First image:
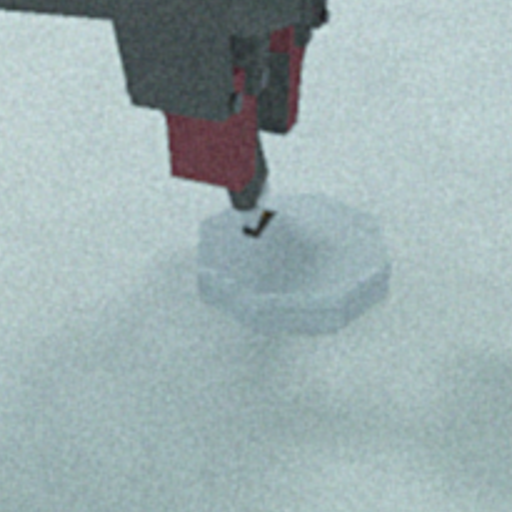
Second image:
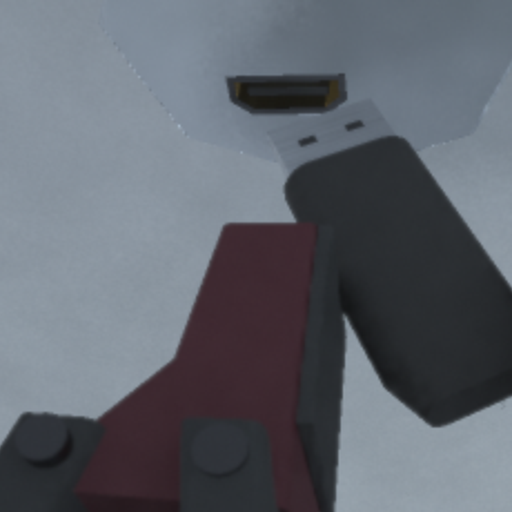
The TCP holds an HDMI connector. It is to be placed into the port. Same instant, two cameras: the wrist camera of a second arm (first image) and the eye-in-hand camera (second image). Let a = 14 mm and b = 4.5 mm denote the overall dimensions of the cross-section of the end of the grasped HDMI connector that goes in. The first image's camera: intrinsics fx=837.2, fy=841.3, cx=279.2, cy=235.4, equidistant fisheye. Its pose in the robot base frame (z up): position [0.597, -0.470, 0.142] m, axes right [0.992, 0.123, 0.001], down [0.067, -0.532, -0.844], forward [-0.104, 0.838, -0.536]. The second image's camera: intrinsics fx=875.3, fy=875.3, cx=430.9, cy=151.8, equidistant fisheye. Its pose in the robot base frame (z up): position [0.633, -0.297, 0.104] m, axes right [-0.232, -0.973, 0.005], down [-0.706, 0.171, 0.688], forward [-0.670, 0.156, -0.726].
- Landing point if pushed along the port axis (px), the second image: [326, 84]
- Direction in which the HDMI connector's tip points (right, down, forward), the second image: [-0.44, -0.61, 0.66]
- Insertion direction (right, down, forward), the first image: [0.00, 0.84, 0.54]
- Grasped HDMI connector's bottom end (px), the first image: [256, 207]
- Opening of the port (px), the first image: [257, 222]

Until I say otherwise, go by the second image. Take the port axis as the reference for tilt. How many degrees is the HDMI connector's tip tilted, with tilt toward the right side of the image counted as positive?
-25°
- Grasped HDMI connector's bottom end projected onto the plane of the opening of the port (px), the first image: [256, 233]
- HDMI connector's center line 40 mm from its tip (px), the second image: [467, 366]

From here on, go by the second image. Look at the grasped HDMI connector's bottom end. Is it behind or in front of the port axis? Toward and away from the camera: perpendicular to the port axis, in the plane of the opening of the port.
In front
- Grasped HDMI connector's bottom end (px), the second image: [320, 126]
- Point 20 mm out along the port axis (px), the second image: [268, 201]

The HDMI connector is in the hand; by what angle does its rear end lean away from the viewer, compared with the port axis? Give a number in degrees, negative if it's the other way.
-7

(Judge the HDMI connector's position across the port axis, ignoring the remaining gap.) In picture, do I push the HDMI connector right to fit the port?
No

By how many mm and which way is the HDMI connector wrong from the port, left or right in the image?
5.0 mm right
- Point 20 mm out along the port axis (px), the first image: [256, 162]
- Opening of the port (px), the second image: [287, 94]
